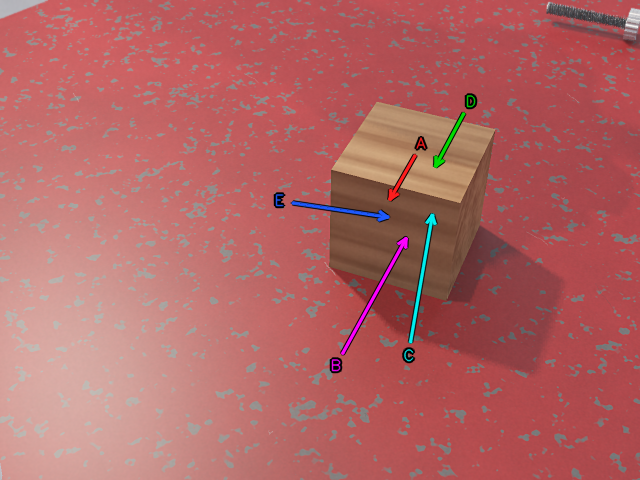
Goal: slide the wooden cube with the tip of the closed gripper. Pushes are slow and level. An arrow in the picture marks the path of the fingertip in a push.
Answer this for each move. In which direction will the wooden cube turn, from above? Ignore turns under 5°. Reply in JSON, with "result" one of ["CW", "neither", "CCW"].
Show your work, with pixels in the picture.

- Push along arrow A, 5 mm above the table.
Center of mass: (410, 199)
Path: (414, 155) to (390, 199)
Looking along the push, its line passes 12 mm right of the center of mass.
Pushing on the right turns it counterclockwise.
Answer: {"result": "CCW"}
